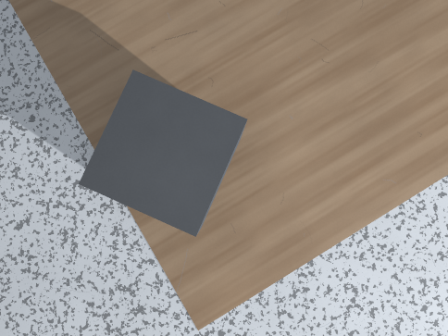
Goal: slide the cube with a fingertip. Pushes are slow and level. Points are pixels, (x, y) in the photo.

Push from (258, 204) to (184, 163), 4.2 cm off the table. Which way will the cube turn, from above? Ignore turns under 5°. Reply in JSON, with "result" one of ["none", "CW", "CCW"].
{"result": "none"}
